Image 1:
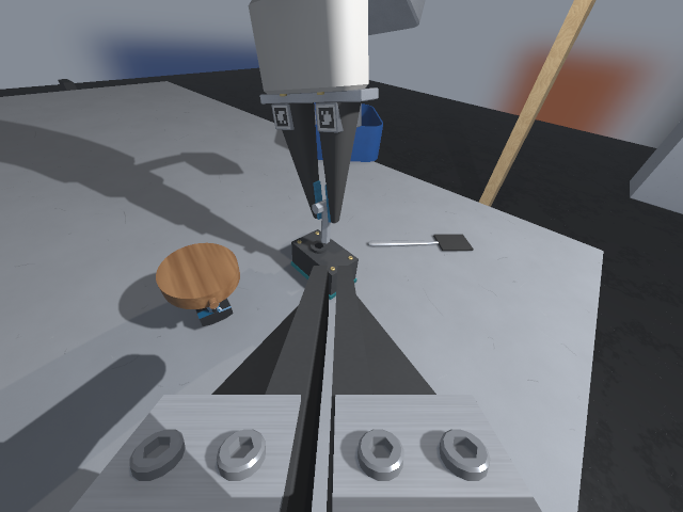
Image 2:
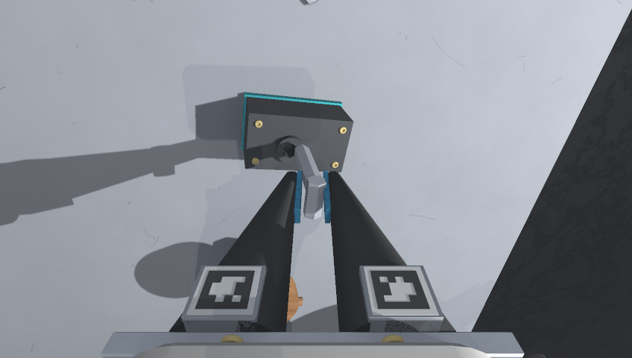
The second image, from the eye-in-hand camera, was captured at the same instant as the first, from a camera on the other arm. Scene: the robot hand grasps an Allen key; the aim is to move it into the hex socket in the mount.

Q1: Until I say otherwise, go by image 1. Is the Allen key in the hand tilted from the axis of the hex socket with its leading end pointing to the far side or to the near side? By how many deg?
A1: Near side, 2 degrees

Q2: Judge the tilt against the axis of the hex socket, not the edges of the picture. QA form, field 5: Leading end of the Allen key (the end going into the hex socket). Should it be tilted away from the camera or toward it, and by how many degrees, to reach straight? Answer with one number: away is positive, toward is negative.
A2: 2°

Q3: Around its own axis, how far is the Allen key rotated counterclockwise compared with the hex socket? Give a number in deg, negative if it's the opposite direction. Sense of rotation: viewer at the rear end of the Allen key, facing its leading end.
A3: 3

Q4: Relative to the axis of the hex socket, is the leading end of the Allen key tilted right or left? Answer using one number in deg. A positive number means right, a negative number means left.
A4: 0

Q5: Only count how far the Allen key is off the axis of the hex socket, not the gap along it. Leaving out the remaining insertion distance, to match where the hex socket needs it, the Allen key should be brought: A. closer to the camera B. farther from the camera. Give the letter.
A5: B

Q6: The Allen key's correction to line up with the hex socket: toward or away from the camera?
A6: Away
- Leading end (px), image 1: [325, 241]
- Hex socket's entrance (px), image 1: [319, 245]
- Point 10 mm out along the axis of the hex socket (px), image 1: [319, 237]
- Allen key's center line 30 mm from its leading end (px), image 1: [326, 213]
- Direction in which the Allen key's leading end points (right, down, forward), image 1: [-0.08, 0.77, 0.64]
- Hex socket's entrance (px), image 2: [290, 150]
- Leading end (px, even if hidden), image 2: [301, 151]
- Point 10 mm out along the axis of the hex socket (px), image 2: [293, 159]
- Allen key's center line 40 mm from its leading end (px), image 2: [315, 189]
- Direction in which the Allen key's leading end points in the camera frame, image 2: [-0.19, -0.50, 0.85]
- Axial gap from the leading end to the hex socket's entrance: 6.6 mm
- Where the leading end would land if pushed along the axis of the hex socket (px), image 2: [299, 145]
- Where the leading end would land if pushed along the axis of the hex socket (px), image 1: [324, 246]
